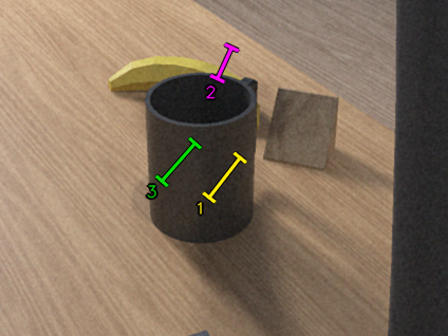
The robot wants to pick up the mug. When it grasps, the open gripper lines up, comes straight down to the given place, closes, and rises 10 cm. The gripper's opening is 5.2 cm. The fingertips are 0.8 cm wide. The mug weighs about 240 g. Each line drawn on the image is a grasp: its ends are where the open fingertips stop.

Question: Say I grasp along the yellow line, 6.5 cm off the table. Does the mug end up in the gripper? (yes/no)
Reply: no
